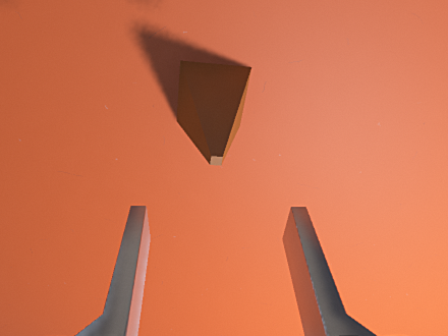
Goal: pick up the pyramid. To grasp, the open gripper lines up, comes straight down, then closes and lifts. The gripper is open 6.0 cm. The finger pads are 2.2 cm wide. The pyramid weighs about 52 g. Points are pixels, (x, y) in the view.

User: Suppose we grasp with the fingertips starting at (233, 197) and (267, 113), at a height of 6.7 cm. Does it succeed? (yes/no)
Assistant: no
